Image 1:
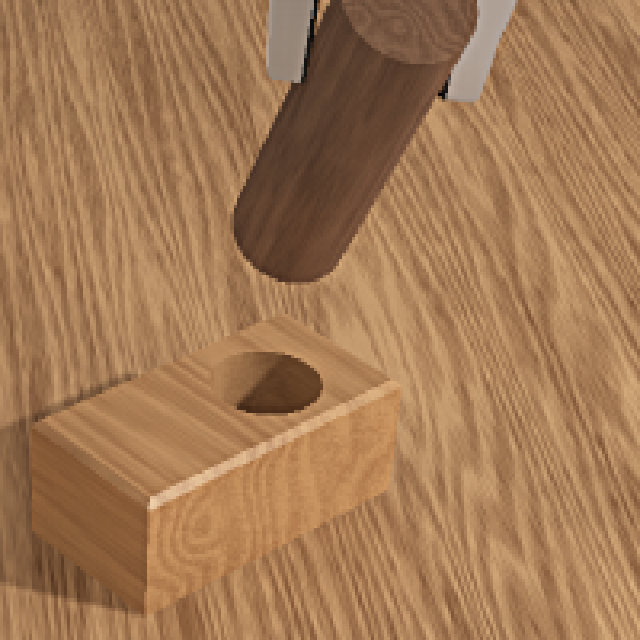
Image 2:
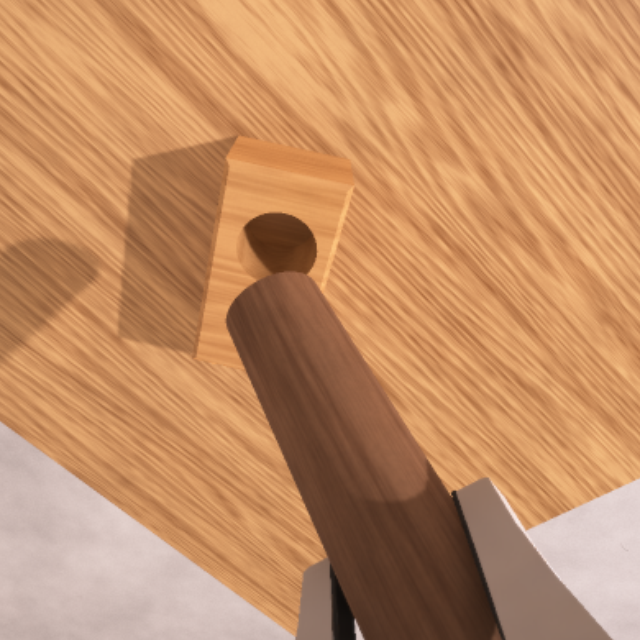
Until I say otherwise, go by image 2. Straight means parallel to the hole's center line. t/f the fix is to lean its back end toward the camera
true
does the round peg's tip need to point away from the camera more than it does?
yes
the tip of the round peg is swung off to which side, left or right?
left
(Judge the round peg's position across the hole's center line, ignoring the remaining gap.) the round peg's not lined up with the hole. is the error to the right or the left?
to the right
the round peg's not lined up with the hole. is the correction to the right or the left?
to the left
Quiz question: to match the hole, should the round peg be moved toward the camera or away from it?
Away from it
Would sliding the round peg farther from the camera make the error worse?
No
